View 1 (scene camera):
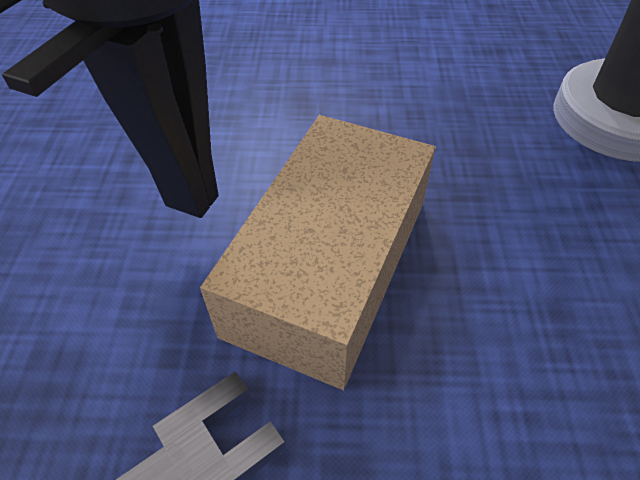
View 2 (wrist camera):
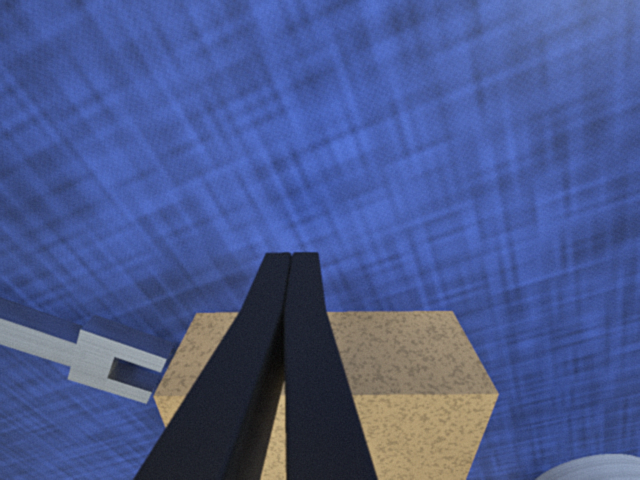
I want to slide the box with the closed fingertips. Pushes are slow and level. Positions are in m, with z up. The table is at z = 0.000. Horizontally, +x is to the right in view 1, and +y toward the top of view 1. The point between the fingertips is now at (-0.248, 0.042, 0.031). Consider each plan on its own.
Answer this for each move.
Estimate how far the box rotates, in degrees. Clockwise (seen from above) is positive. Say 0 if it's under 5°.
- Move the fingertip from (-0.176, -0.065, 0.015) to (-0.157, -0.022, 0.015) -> -13
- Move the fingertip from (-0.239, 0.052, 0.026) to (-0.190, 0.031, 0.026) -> 0
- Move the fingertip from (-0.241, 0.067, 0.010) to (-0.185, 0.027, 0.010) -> 0
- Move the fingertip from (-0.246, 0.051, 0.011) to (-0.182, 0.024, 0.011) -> 0
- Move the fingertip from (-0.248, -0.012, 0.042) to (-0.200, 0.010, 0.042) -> -13
